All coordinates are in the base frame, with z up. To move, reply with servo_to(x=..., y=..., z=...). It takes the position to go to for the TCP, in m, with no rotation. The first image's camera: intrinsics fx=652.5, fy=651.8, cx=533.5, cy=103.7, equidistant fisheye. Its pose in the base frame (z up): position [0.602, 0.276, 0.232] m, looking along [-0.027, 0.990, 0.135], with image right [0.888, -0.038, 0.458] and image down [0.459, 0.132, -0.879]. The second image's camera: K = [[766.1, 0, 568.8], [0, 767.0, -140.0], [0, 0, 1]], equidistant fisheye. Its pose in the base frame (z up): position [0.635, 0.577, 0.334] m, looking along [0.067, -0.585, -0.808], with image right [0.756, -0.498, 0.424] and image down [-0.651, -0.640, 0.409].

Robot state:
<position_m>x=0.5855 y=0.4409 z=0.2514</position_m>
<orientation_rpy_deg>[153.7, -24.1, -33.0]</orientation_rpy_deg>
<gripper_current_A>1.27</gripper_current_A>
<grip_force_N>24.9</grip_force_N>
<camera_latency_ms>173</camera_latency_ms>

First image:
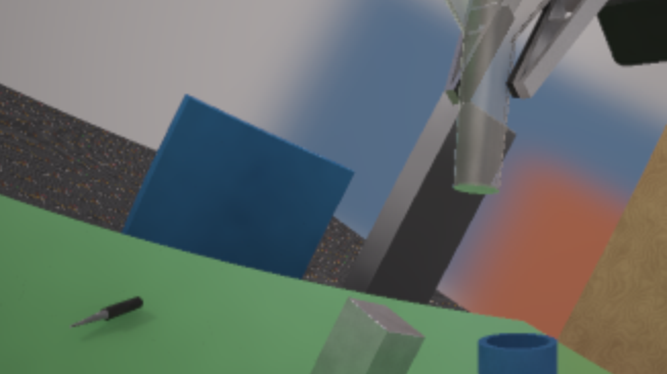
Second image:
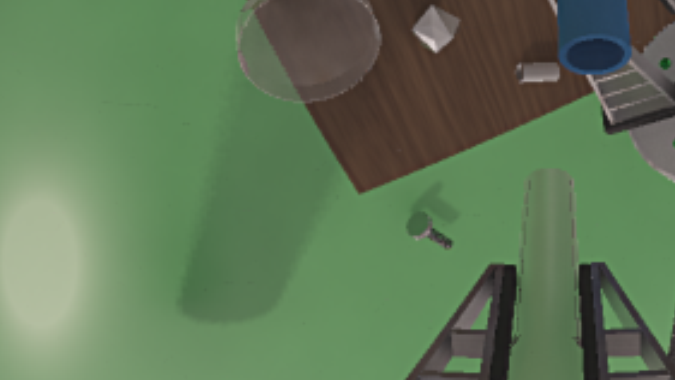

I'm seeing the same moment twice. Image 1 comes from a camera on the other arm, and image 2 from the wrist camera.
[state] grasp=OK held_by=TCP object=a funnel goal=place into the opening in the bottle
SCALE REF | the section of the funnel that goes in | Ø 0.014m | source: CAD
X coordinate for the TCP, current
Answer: 0.5855

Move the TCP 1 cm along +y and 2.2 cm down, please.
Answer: servo_to(x=0.5855, y=0.4509, z=0.2294)

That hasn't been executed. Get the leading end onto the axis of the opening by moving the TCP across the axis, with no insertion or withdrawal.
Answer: servo_to(x=0.5944, y=0.4338, z=0.2560)
